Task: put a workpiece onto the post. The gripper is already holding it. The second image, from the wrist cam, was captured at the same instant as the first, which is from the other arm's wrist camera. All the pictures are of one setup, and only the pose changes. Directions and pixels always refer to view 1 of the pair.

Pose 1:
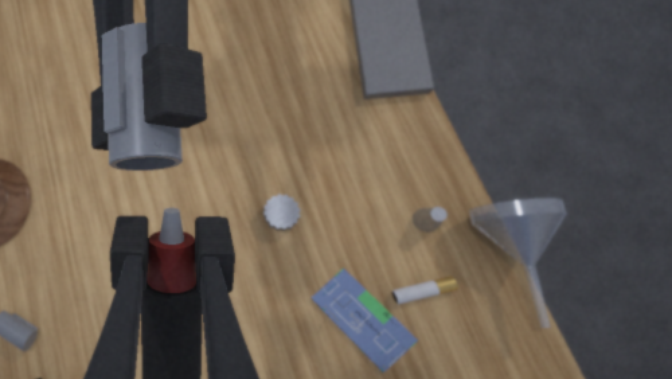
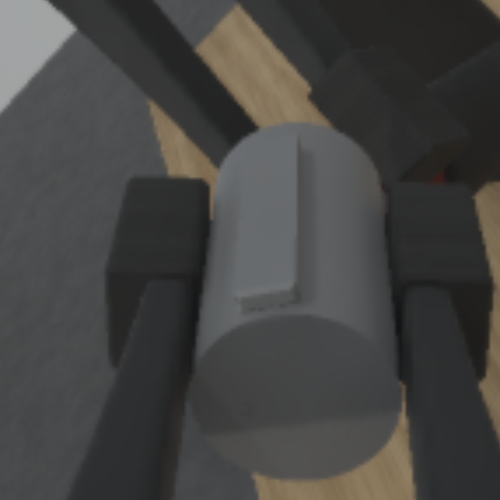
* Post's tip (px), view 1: [171, 210]
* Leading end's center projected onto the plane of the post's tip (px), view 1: [146, 217]
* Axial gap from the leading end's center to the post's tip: 15.5 mm

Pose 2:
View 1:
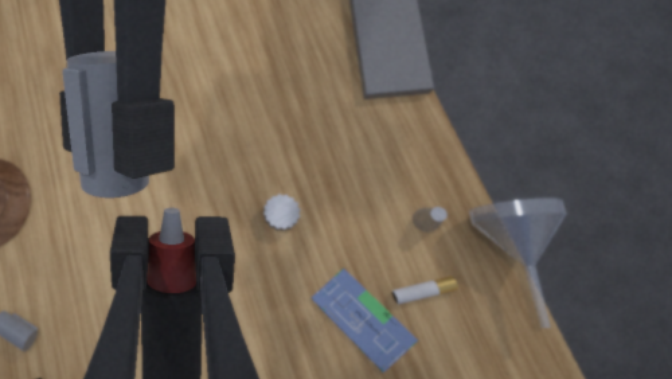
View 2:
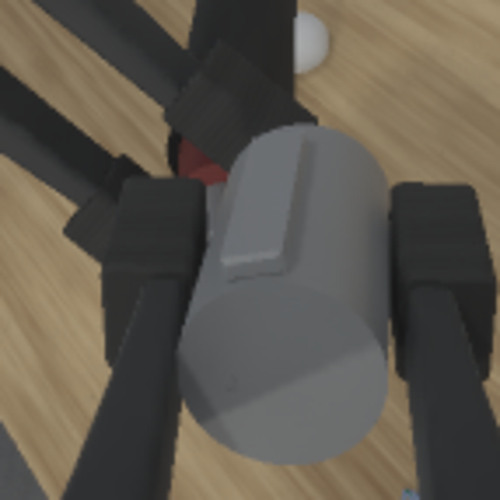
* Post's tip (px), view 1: [171, 210]
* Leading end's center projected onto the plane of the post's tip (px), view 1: [115, 208]
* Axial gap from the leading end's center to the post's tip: 7.7 mm

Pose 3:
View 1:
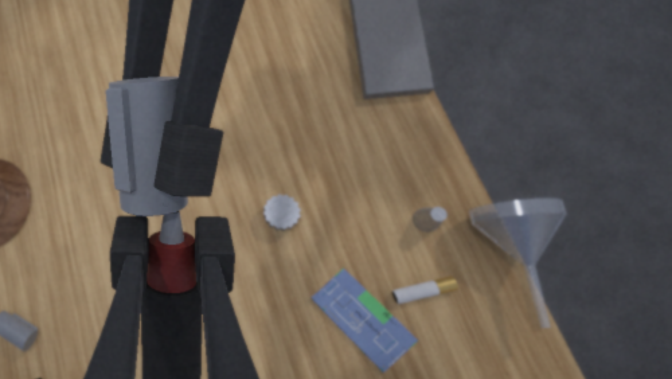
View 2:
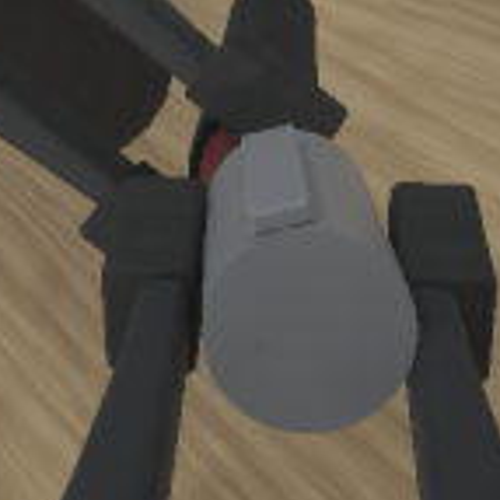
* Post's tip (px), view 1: [171, 210]
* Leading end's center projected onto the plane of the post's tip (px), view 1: [154, 207]
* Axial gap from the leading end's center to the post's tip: 0.9 mm

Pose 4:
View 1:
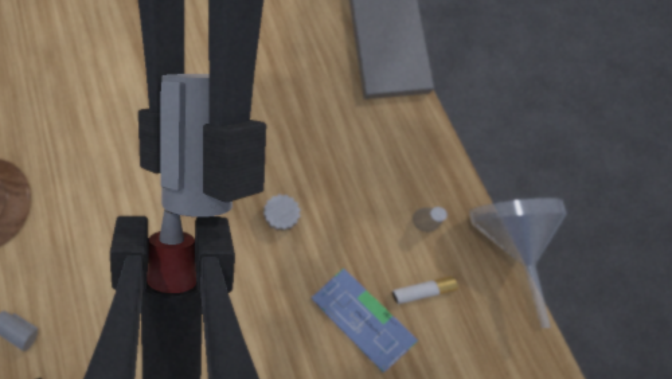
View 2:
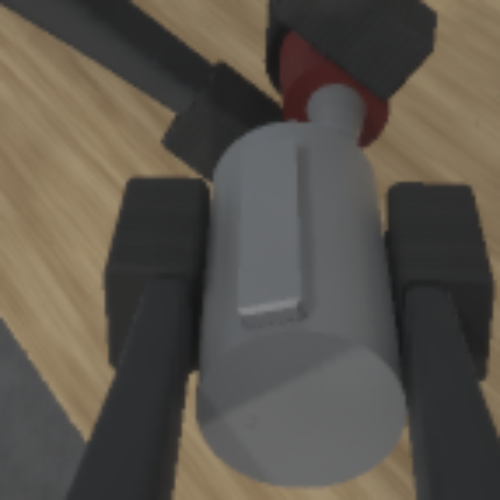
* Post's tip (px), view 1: [171, 210]
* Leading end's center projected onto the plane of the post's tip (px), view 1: [196, 212]
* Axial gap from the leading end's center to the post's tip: 2.1 mm
